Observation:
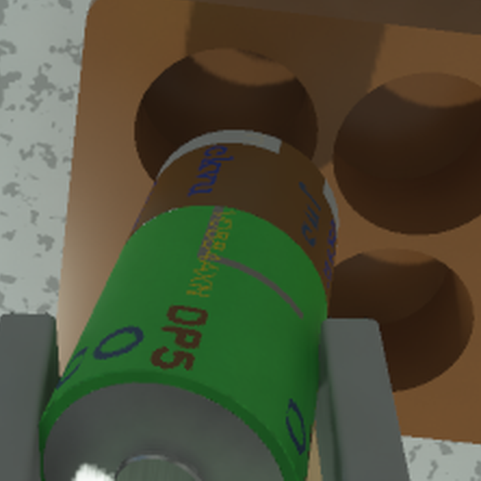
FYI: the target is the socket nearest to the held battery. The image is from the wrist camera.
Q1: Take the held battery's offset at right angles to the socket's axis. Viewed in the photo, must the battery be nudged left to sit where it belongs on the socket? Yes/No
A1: Yes
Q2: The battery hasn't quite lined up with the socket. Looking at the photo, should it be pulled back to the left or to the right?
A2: It should be pulled back to the left.
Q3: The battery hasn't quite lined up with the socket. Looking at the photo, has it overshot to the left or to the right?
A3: It has overshot to the right.
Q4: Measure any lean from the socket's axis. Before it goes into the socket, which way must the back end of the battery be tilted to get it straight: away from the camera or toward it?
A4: The back end must be tilted 2° away from the camera.
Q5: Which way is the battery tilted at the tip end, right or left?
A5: Right
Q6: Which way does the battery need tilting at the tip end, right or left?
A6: Left
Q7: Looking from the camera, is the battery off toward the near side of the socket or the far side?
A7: Far side
